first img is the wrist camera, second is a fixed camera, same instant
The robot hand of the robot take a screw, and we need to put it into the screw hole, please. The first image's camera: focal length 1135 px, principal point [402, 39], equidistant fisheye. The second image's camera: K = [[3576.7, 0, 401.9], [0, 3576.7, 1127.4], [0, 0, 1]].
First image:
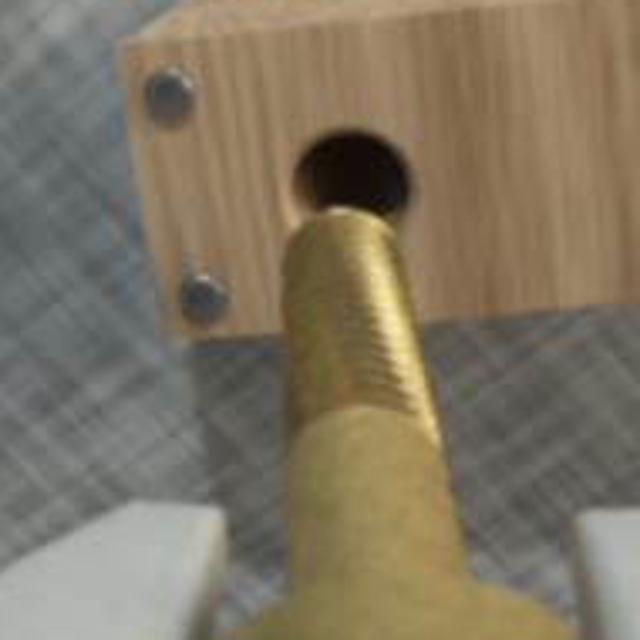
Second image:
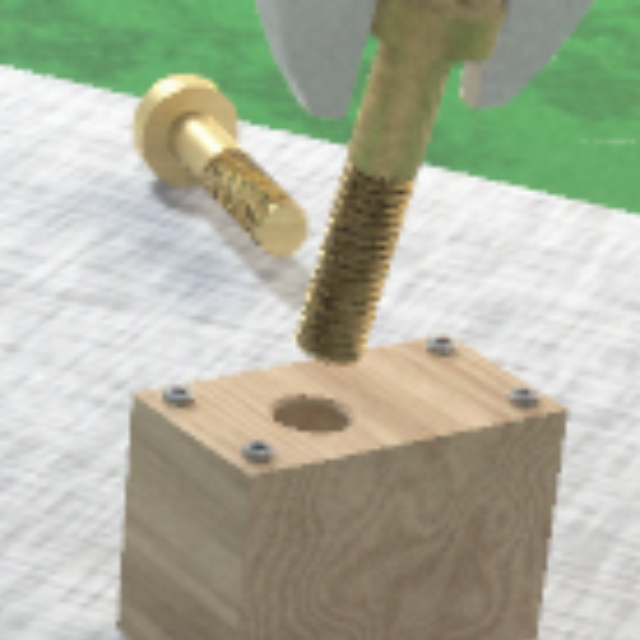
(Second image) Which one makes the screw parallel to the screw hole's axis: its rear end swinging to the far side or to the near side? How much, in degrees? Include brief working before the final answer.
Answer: If it were straight, the screw would be seen about 67° from end-on
It's seen about 65° from end-on
Its rear end leans 67 - 65 = 2° to the near side, so its tip points to the far side
Answer: 2° to the far side
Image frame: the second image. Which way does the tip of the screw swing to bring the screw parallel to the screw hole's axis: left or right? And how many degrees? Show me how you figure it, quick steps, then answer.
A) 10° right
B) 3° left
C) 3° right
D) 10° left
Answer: Tip at [328, 348]
50 mm back along its center line: [413, 60]
If it were straight, that would be at [357, 43]
The difference has a component of 56.9 px right
At about 6.5 px/mm, that's 56.9 / 6.5 = 8.8 mm
Its rear end leans asin(8.8 / 50) = 10° that way, so its tip points left
Answer: A
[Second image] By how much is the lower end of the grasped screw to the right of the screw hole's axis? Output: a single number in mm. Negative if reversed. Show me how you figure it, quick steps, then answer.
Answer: Tip at [328, 348], screw hole at [312, 414]
Gap along the axis ≈ 12.6 mm
Pushed straight in, it lands at [320, 420]
Its miss has a component of 9.5 px right
Scale that way ≈ 6.09 px/mm
Offset = 9.5 / 6.09 = 1.6 mm
Answer: 1.6
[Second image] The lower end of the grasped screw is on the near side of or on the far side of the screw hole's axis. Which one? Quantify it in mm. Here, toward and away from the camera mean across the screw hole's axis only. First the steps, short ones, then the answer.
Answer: The second image: tip at [328, 348], screw hole at [312, 414]
The first image: tip at [341, 260], screw hole at [349, 193]
Let g be the gap along the axis, d the offset away from the second image's camera, and s the offset to the right in the second image
s ≈ 1.6 mm
In the second image it looks 10.6 mm out along the axis: 0.92 g + 0.4 d = 10.6
In the first image it looks 6.5 mm out along the axis: 0.31 g - 0.91 d + 0.28 s = 6.5
Solving: g = 12.6 mm, d = -2.4 mm
Answer: 2.4 mm to the near side
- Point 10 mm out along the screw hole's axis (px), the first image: [341, 223]
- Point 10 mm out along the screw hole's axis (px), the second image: [317, 356]
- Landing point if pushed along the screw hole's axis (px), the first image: [350, 218]
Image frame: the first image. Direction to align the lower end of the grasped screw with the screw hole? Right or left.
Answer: Left
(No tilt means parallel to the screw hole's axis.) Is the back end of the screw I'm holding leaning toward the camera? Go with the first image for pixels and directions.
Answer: No.
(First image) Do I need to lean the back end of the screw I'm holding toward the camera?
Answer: Yes.
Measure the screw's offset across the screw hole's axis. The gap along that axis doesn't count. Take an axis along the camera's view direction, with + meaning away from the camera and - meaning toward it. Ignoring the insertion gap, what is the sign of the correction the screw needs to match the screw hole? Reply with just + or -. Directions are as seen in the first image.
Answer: -
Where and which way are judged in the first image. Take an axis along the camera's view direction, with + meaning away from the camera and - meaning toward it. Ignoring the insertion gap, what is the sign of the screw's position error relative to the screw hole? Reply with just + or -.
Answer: +
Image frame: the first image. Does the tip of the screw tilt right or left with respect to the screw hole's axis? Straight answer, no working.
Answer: Left
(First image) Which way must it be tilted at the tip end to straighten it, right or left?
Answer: right
